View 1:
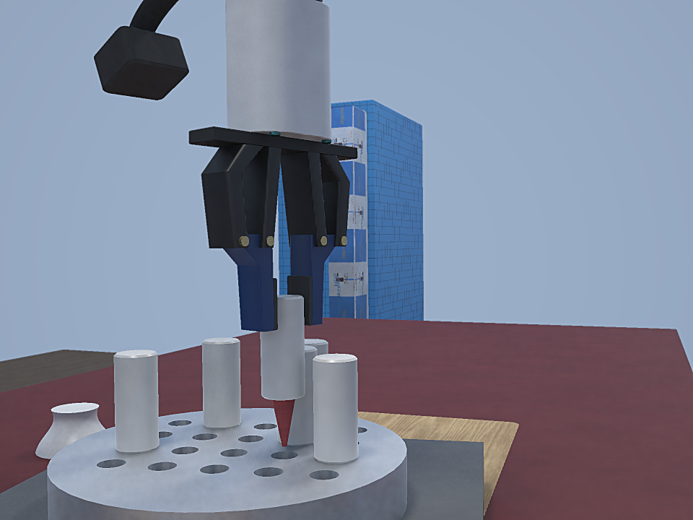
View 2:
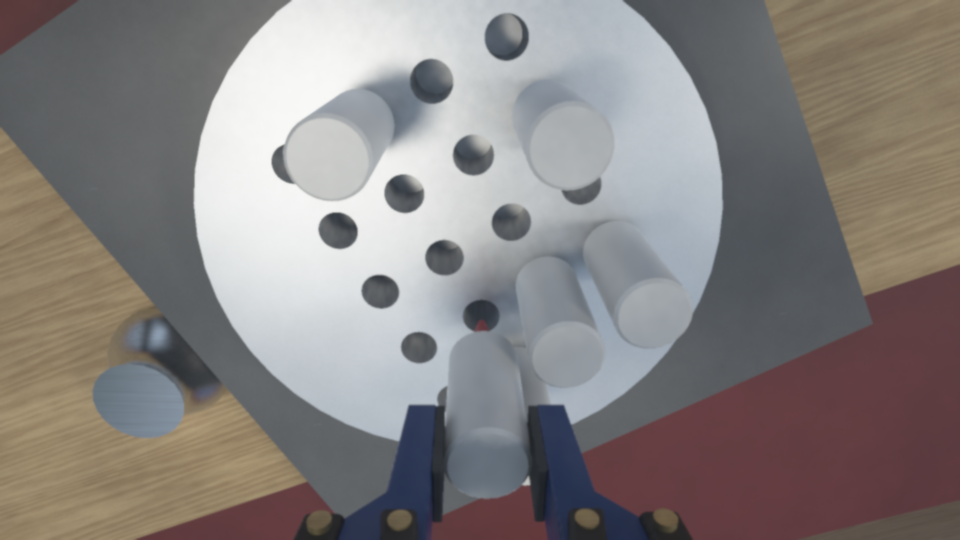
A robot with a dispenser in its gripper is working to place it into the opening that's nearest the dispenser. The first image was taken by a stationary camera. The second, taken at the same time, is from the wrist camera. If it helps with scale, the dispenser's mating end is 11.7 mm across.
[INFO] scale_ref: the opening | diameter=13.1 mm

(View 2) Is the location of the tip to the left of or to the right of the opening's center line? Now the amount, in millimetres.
0.0 mm

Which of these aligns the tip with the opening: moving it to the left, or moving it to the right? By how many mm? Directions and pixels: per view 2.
0.0 mm

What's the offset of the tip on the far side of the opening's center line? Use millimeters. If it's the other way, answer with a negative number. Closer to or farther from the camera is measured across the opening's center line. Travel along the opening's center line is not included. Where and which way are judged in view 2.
0.2
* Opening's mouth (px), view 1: x=284, y=455
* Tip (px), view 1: x=284, y=446
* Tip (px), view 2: x=481, y=322
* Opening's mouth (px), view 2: x=481, y=316
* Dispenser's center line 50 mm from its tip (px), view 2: x=485, y=410
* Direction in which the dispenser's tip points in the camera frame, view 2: [-0.02, -0.39, 0.92]
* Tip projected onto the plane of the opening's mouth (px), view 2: x=481, y=316
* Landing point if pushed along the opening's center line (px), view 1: x=284, y=455

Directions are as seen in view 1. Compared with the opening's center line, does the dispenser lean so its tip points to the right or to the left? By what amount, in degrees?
Right, 0.4°
